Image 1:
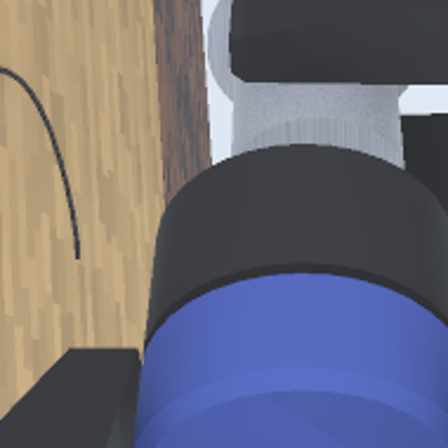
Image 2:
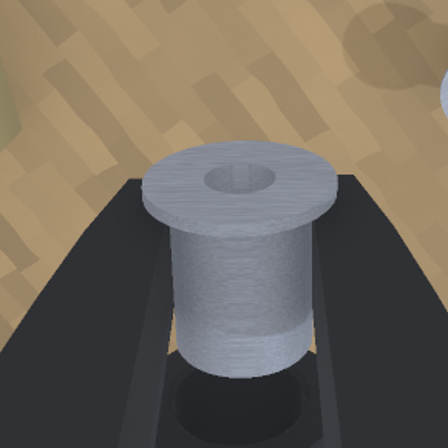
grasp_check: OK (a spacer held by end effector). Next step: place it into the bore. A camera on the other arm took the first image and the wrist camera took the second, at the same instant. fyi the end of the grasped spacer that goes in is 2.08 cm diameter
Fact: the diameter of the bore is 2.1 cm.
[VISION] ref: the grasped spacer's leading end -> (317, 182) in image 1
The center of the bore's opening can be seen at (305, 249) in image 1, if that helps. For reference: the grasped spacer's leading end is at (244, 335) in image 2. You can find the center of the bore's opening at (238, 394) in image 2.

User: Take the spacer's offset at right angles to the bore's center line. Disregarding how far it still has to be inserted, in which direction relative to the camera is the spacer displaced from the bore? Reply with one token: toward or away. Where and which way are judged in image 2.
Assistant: toward
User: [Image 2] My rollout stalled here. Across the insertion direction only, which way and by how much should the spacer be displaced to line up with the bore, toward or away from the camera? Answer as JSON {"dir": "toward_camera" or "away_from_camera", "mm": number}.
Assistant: {"dir": "away_from_camera", "mm": 1.4}
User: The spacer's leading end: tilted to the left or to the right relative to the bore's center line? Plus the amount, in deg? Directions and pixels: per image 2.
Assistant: 0°
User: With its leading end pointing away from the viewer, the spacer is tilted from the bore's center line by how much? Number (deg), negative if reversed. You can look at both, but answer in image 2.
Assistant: -1
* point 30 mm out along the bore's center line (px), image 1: (306, 76)
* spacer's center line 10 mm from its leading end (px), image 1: (316, 125)
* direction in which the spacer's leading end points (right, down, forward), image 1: [0.03, 0.69, -0.72]
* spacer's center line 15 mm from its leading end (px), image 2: (242, 248)
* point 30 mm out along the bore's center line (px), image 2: (233, 226)
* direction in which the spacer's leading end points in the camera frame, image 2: [0.01, 0.95, 0.32]
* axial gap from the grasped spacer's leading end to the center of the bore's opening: 12.0 mm
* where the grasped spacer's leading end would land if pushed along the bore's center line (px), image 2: (246, 400)
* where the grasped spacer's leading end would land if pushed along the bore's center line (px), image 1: (317, 257)
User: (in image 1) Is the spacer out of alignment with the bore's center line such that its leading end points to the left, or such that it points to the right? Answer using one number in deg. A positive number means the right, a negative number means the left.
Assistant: 1
